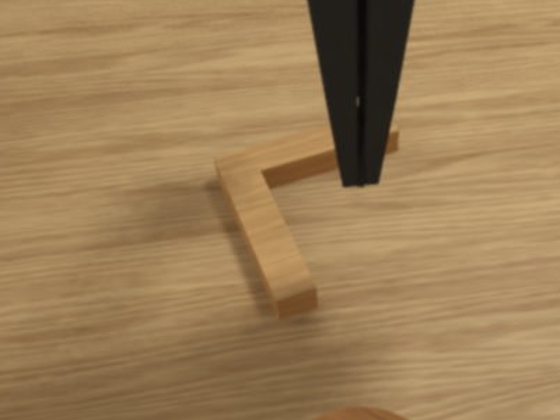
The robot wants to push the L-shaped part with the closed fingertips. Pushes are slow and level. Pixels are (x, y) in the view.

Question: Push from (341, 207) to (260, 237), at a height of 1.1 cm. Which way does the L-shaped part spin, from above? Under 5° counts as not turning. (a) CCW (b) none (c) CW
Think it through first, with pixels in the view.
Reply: In the view, it goes mostly left.
The center of mass is at (291, 191).
The push's line passes below the center of mass.
Pushing left, below the center of mass, turns it clockwise.
Answer: c
